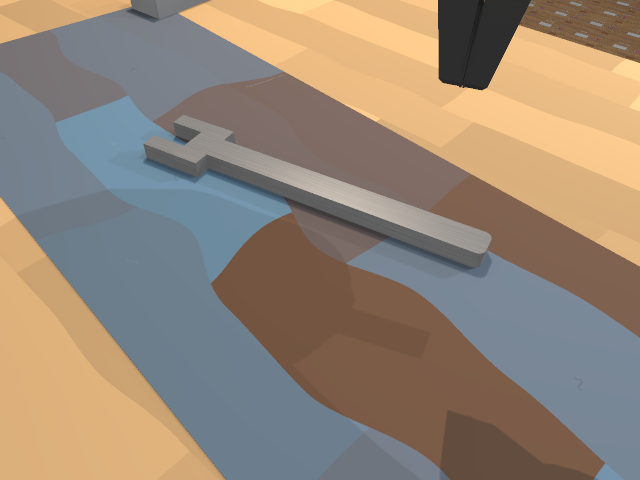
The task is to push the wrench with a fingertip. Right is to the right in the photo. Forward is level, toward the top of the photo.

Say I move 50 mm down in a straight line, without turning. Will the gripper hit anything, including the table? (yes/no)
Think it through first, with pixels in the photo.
Path of the gripper's tip: (464, 82) to (438, 199)
Height above the table: 99 mm to 50 mm
Nothing is in the way.
Answer: no
